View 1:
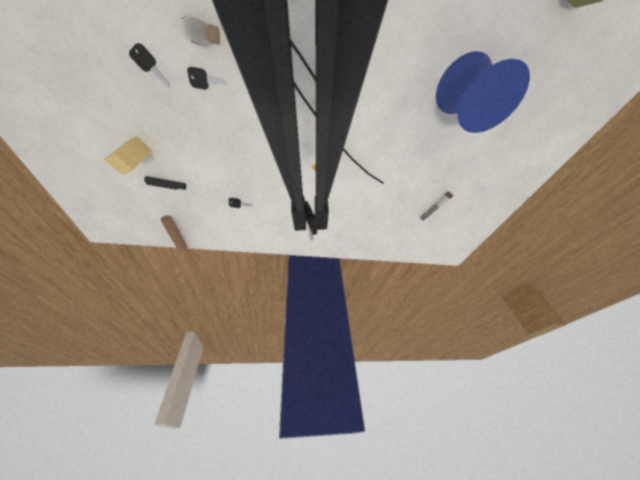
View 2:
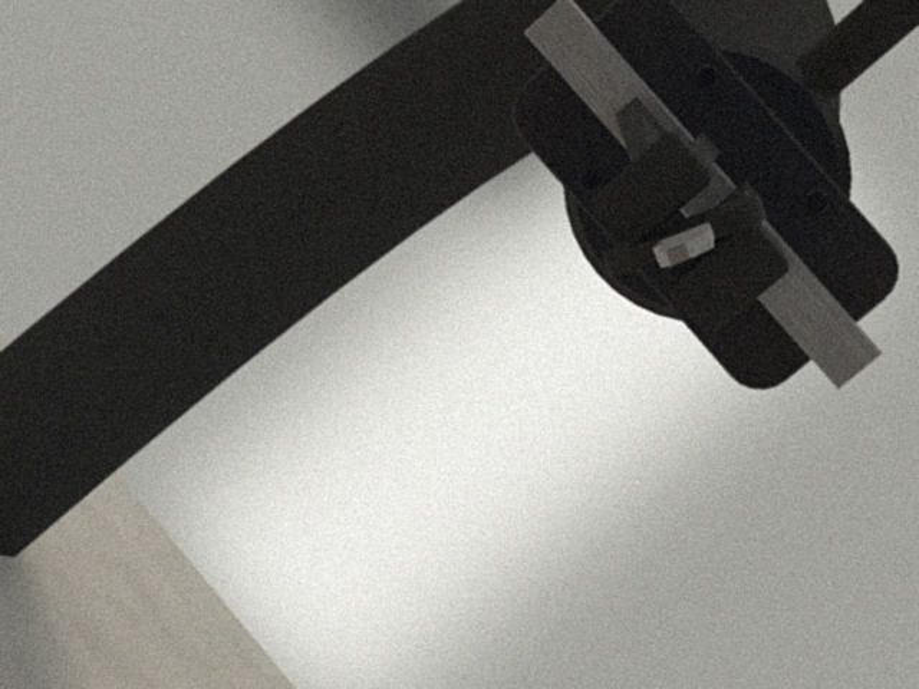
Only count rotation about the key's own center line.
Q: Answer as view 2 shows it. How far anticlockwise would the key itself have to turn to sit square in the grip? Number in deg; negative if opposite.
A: 19.8
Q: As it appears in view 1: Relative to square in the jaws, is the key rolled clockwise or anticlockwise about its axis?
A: Anticlockwise
